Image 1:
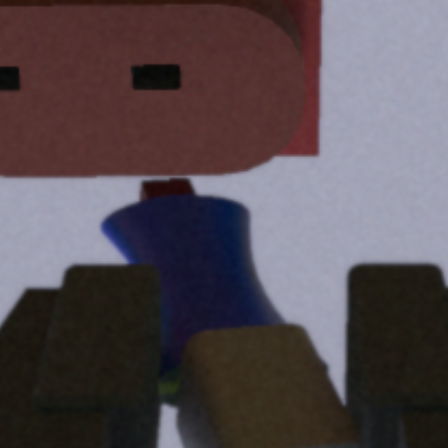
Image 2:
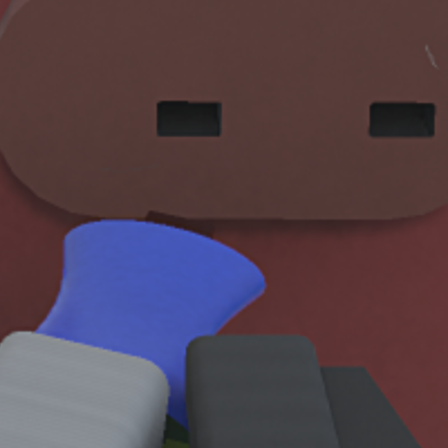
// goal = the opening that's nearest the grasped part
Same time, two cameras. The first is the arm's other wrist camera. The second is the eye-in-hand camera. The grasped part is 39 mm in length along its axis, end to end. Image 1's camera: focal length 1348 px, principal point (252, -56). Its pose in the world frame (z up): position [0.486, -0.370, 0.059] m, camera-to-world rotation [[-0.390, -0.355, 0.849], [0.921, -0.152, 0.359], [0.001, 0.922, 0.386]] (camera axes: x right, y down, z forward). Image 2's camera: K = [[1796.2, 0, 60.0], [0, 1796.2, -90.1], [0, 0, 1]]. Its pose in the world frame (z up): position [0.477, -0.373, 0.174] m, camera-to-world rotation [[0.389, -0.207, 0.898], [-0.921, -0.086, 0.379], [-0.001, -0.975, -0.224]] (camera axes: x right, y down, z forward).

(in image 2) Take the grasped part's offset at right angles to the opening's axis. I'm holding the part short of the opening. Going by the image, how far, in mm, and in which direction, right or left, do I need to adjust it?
2 mm, right
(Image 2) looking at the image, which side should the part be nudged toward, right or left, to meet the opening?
right
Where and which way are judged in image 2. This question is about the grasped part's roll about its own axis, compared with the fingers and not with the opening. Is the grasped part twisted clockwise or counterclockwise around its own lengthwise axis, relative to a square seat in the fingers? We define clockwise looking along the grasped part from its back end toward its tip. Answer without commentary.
Clockwise
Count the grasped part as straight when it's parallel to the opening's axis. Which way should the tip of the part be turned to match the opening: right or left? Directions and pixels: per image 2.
Left
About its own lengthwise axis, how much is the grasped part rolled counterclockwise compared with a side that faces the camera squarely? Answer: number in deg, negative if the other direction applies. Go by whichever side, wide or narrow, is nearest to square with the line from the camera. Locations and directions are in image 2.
+19
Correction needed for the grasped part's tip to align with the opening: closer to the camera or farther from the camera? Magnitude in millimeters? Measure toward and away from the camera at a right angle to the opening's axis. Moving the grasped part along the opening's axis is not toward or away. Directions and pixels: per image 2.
0 mm
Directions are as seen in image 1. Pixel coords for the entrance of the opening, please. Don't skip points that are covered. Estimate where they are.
(156, 77)
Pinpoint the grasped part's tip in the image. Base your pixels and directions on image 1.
(163, 189)
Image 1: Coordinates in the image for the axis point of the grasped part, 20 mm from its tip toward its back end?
(220, 326)
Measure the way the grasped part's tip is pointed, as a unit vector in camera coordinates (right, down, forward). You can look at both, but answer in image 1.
[-0.28, -0.36, 0.89]
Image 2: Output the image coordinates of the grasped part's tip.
(180, 232)
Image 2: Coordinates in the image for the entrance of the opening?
(189, 119)
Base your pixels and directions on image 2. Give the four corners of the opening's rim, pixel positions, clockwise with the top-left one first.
(156, 101), (222, 101), (221, 137), (156, 136)
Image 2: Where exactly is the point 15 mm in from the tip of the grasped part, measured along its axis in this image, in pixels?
(126, 330)
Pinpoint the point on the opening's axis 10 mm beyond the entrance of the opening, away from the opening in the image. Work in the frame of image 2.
(196, 164)
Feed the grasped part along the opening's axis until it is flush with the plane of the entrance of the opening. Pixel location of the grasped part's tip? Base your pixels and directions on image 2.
(167, 122)
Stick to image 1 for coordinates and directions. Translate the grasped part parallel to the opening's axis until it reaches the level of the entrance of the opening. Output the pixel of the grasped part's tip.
(172, 74)
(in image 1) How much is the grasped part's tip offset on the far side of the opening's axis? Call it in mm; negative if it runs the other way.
0
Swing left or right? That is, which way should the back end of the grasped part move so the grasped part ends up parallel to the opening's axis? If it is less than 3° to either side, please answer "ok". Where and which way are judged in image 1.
Left
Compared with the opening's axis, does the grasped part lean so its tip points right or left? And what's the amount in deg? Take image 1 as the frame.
15° left
